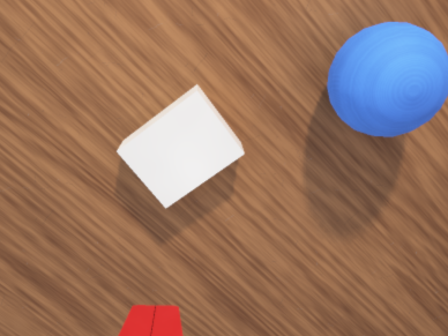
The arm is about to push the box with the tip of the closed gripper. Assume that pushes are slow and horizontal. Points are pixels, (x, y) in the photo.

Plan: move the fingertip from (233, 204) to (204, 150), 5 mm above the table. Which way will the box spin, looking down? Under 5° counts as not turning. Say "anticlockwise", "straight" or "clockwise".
anticlockwise
